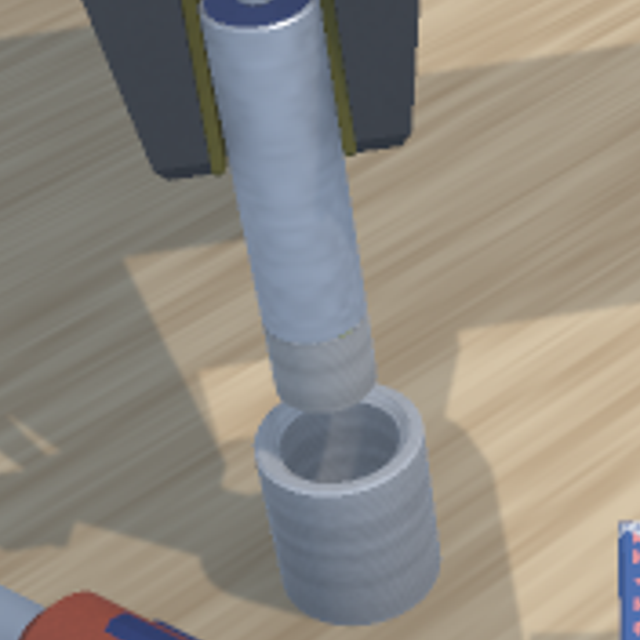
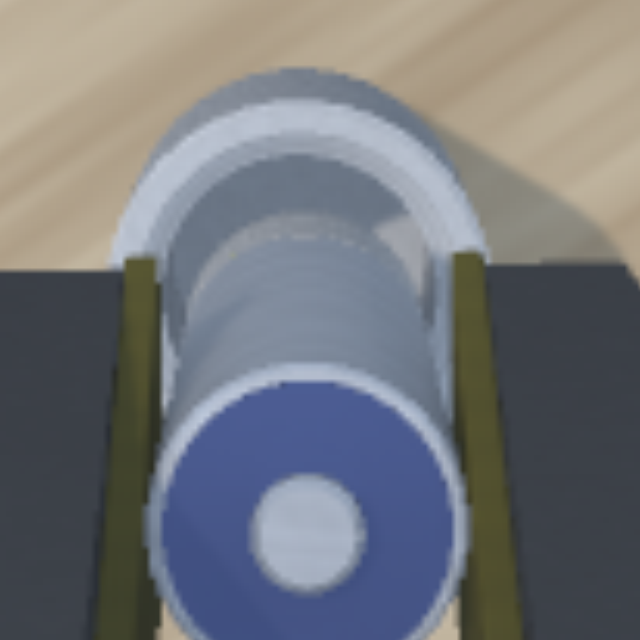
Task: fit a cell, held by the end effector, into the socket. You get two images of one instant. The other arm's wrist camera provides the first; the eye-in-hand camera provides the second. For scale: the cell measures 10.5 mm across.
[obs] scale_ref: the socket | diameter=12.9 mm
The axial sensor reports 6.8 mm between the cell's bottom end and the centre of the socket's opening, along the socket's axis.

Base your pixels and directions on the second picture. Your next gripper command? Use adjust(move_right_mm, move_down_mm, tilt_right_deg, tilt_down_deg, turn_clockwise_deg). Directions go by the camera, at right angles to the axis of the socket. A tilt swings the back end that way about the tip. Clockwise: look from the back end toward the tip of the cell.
adjust(-0.2, -0.5, 0, 0, 0)

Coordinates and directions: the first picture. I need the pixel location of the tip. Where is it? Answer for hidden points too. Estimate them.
(326, 382)

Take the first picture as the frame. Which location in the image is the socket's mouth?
(338, 433)

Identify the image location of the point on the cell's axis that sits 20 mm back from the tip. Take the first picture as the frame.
(298, 223)

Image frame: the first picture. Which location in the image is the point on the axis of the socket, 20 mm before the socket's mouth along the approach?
(311, 282)

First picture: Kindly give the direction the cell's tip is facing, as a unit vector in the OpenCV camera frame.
[0.08, 0.74, 0.67]

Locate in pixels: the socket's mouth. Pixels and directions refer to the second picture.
(299, 296)

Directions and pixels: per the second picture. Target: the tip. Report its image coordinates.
(304, 329)

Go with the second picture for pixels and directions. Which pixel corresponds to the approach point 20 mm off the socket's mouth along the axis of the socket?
(299, 365)

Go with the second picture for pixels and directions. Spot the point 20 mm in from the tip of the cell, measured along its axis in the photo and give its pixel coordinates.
(305, 404)

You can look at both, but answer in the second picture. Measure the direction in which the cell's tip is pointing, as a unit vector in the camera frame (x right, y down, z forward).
[-0.01, 0.12, 0.99]

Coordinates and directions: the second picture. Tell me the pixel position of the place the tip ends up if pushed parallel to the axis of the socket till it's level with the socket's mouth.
(304, 307)

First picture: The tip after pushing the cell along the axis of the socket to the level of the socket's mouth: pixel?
(335, 430)
